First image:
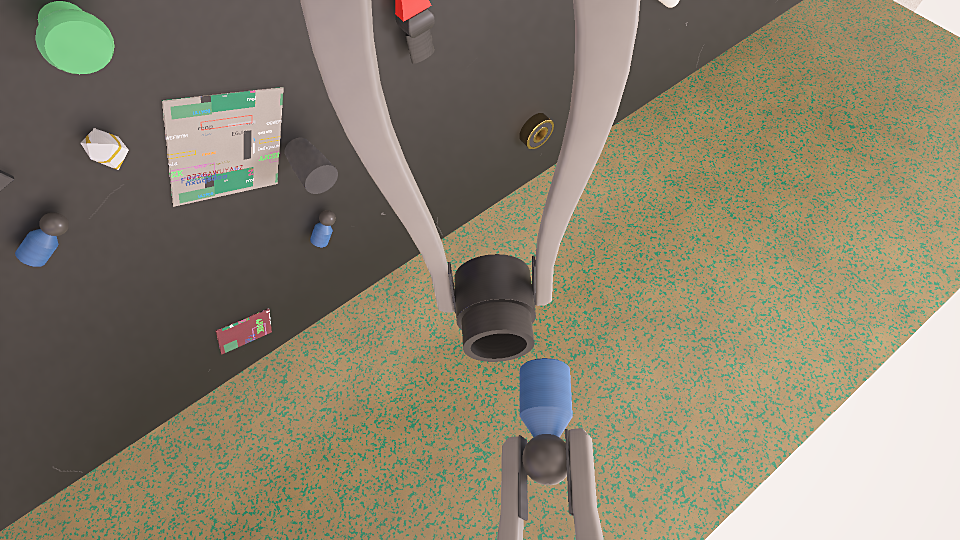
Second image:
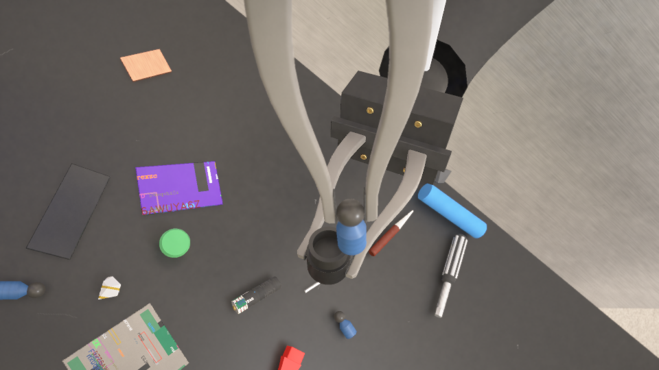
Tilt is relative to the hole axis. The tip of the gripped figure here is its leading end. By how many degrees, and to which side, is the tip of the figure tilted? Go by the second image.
5° to the right
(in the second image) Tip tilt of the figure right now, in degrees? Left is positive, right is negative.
-5°
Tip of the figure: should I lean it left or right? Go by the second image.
Left.
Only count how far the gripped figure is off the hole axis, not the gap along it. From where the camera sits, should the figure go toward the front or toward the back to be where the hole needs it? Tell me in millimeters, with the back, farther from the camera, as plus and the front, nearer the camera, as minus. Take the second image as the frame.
+3.2 mm
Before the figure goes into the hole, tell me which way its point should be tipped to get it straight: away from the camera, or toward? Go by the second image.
Away
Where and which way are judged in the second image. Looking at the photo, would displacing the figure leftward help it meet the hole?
Yes
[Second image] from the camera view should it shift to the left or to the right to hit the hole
to the left
